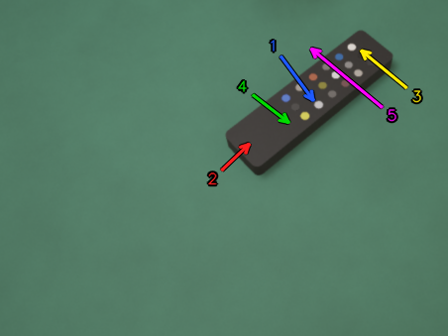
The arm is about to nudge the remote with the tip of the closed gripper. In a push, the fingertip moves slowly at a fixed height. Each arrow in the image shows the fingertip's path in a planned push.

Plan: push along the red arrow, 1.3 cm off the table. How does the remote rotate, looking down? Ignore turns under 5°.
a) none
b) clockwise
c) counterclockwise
a
